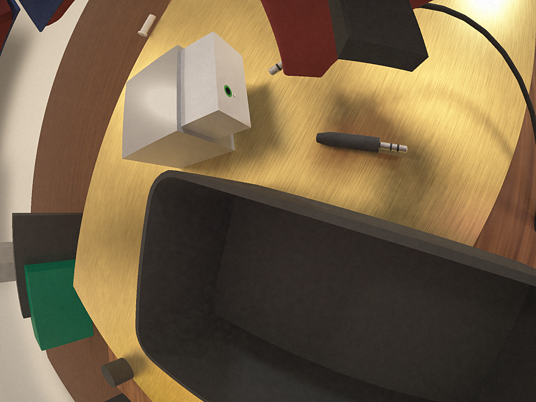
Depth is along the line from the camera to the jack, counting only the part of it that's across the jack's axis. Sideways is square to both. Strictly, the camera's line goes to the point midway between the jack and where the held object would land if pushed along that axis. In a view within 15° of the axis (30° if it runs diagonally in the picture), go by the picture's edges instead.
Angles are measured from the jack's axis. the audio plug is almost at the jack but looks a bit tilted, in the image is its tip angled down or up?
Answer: its tip is angled down.
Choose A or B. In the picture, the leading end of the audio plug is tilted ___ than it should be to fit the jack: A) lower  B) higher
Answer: A
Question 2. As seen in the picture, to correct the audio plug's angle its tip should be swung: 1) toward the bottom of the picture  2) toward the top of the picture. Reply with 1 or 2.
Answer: 2
